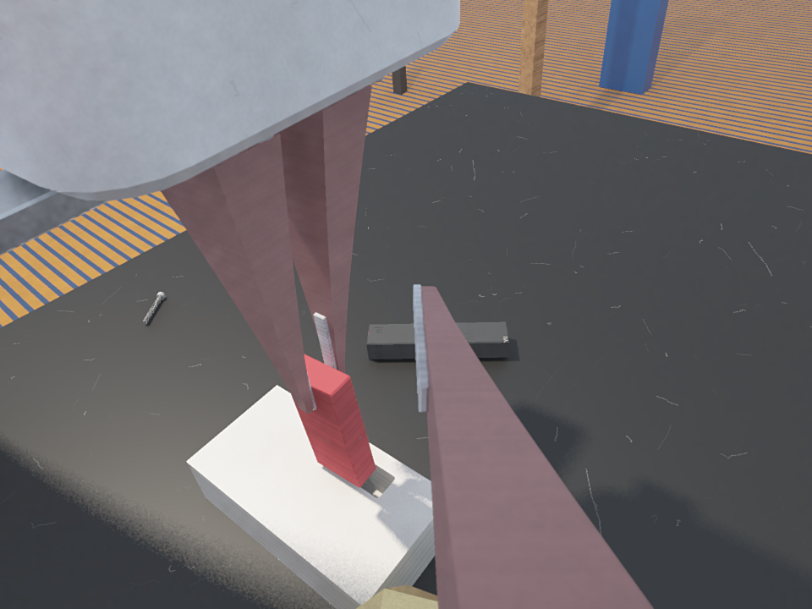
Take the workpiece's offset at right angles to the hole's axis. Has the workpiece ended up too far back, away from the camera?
Yes

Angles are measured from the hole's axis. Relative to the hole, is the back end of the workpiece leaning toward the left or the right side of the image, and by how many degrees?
Toward the left side, 4 degrees

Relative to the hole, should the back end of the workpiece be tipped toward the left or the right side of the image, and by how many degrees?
Toward the right side, 4 degrees

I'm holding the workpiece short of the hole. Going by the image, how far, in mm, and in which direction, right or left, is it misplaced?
6 mm, left
